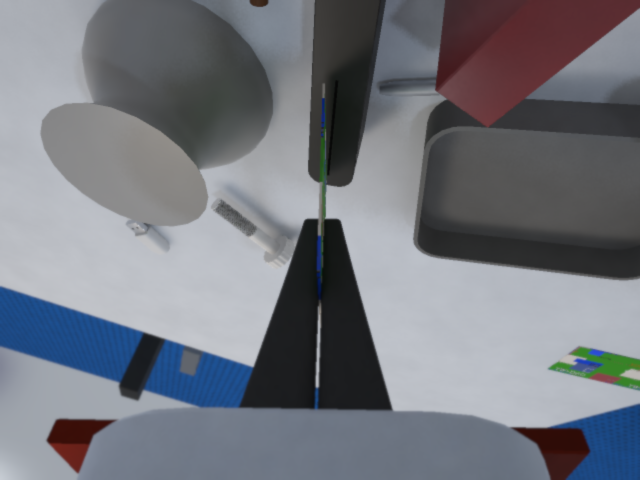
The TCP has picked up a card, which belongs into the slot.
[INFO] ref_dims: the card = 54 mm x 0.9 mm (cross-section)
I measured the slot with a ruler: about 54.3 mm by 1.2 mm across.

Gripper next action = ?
Swing the card's rear end 11° to the left, pivoting on its tip. Roll it 4° clockwise, as seen from its rear end. Shift the card 2.7 mm to the right and 0.6 mm toward the viewer. Then push it straight in.
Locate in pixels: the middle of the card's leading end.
(324, 135)
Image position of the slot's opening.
(331, 132)
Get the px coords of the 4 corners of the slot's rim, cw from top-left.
(335, 82), (338, 82), (329, 174), (326, 173)
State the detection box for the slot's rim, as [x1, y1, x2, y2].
[326, 82, 338, 174]
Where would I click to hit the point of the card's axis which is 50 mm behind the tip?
(322, 226)
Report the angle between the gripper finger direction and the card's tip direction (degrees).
12°
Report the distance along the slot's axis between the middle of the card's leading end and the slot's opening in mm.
2.4 mm
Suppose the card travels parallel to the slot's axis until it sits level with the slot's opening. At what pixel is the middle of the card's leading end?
(325, 132)
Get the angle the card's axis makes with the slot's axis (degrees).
11°
